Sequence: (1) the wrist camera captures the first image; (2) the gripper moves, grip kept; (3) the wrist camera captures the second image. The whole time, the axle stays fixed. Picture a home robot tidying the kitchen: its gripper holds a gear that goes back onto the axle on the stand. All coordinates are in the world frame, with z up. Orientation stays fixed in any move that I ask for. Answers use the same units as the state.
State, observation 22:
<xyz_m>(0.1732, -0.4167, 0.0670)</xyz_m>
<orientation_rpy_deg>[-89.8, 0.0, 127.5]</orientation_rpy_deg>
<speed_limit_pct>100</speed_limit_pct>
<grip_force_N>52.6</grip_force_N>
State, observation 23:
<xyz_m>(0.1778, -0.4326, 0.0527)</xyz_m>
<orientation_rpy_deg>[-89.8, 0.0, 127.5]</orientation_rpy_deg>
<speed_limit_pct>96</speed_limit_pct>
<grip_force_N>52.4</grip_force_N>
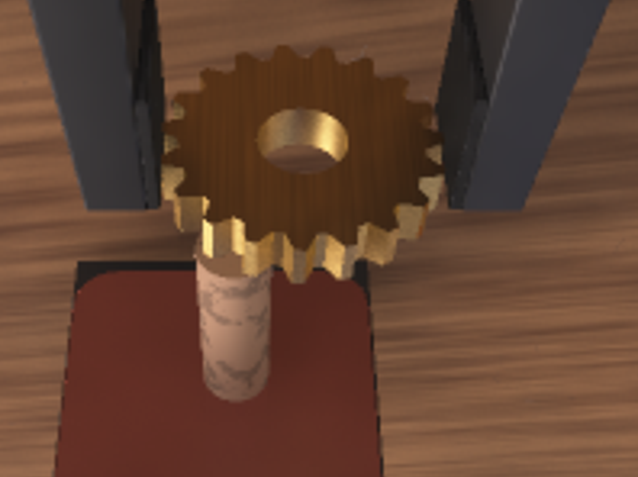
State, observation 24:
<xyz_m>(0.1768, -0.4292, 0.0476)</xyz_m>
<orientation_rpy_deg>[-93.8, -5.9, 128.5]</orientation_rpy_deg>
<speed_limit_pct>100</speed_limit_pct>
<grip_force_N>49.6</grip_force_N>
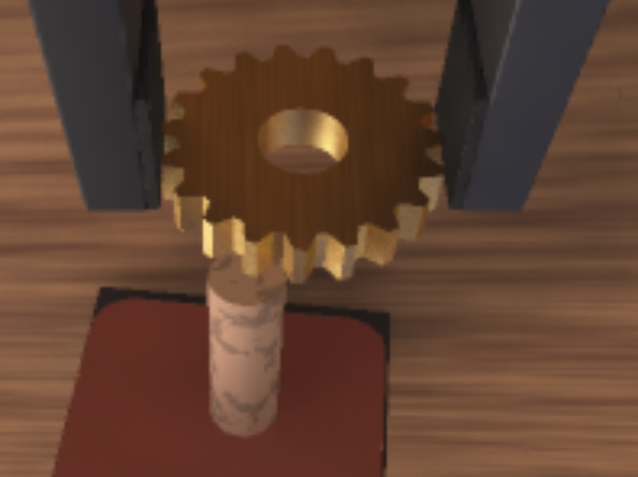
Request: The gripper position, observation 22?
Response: (0.1732, -0.4167, 0.0670)

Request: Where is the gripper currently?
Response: (0.1768, -0.4292, 0.0476)

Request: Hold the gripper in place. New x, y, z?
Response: (0.1768, -0.4292, 0.0476)
